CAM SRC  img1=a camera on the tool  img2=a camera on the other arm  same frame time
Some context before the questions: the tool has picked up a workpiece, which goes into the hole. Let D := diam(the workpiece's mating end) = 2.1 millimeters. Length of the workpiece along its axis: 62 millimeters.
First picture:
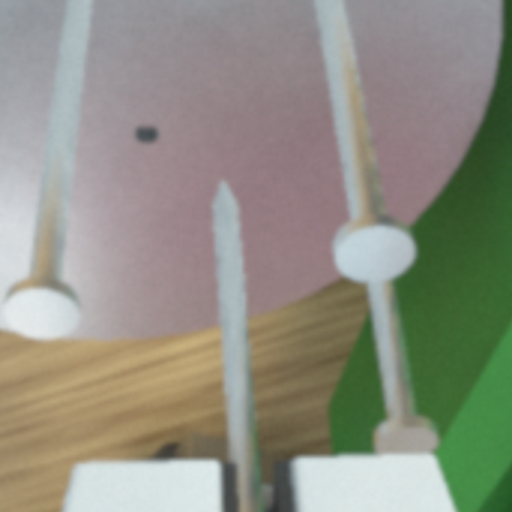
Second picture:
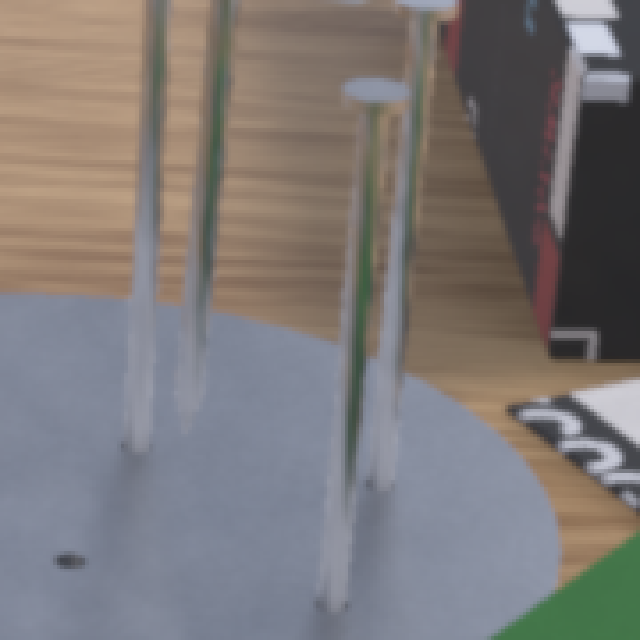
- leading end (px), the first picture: [223, 182]
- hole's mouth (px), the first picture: [146, 134]
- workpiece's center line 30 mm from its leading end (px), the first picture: [244, 458]
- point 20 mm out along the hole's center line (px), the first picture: [141, 281]
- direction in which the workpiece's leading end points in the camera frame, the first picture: [-0.05, -0.77, 0.64]
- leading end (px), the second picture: [185, 432]
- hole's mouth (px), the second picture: [70, 561]
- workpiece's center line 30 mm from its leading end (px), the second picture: [220, 47]
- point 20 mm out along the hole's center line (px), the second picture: [79, 323]
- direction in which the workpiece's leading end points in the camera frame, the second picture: [-0.09, 0.87, 0.49]
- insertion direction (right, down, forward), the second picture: [-0.06, 0.86, 0.50]
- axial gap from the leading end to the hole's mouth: 11 mm
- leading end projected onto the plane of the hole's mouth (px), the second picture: [177, 566]
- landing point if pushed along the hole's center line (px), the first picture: [219, 103]
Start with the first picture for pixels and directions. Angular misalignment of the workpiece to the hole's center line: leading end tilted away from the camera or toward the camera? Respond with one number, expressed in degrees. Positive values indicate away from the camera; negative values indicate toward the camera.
1.4
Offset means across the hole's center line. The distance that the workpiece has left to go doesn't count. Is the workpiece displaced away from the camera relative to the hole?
No
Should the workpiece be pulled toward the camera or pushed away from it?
pushed
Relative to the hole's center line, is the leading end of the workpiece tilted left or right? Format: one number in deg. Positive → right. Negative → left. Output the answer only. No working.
-1.1
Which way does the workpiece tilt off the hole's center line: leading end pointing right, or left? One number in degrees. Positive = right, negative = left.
-1.1
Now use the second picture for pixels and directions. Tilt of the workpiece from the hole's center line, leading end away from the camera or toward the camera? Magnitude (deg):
toward, 0.7°
